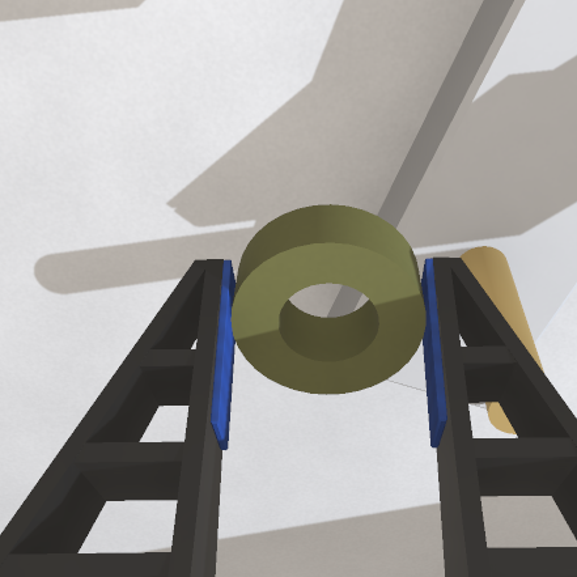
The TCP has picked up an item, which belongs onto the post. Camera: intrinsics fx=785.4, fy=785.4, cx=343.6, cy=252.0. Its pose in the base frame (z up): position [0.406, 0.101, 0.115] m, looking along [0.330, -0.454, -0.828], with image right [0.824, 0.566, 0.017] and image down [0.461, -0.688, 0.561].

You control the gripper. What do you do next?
Move the item 19.4 mm to the right and 25.2 mm further from the camera. Then push it straight on.
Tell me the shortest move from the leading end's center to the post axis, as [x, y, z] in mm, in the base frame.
[31.5, -4.0, 0.0]
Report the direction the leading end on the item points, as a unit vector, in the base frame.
[0.00, 0.00, -1.00]
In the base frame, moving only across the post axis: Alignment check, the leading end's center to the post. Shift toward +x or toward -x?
+x
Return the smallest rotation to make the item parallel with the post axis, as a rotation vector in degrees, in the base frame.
[0, 0, 0]
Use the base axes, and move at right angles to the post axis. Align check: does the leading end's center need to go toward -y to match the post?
yes
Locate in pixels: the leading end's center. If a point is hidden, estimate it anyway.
(328, 280)
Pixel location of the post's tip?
(521, 411)
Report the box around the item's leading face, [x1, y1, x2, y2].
[238, 203, 418, 349]
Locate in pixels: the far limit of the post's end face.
(523, 433)
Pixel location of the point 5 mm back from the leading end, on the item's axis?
(328, 309)
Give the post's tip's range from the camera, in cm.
10.2 cm
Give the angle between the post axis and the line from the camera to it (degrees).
47°
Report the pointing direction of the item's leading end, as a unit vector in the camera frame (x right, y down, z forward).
[-0.02, -0.56, 0.83]
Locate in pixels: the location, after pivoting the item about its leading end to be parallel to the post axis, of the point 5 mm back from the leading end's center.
(328, 309)
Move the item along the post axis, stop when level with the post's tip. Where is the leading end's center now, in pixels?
(328, 274)
